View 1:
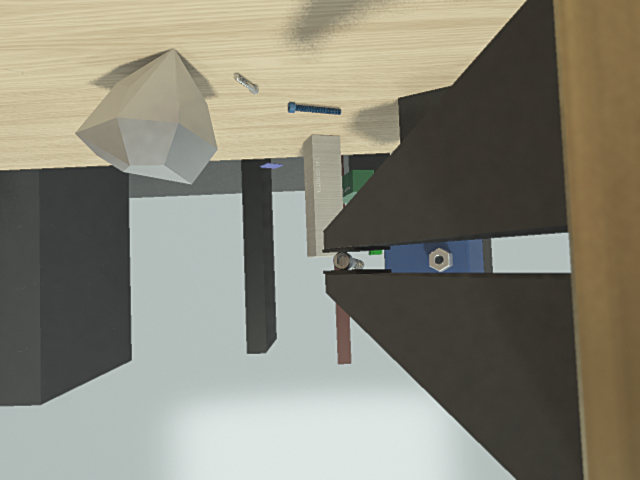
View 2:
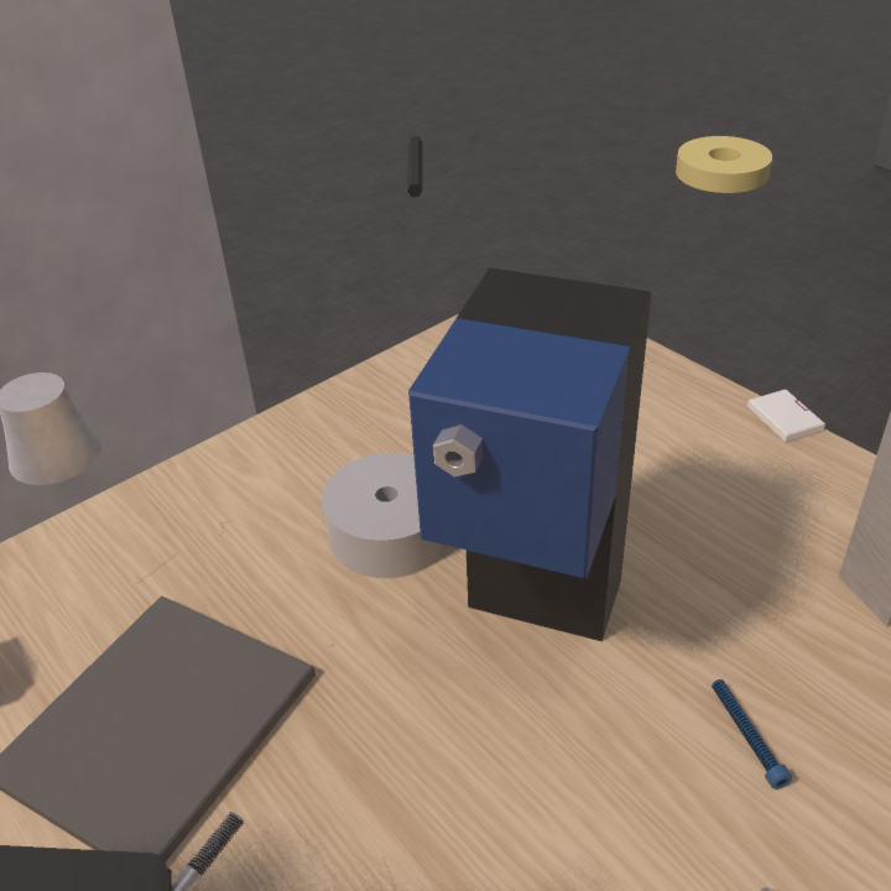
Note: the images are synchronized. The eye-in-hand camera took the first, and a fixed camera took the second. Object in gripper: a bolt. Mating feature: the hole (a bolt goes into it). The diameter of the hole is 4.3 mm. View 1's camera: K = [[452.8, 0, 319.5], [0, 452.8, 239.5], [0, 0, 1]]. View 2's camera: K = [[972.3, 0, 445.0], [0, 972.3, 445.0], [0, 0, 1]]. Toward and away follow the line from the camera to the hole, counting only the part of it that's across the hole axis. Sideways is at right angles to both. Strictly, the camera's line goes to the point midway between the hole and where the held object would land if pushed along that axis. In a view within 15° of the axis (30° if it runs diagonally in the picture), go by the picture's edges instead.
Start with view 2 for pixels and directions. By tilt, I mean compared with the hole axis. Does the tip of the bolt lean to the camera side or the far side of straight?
It leans to the camera side, by 9.1°.
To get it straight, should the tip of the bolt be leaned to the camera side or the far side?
Lean it 9.1° to the far side.
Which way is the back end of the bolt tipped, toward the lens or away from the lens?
Away from the lens
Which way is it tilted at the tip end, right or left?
right
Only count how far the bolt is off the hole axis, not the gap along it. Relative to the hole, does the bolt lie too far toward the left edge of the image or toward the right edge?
It lies too far toward the left edge.
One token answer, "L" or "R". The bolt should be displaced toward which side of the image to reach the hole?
R
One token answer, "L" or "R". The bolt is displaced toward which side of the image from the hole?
L
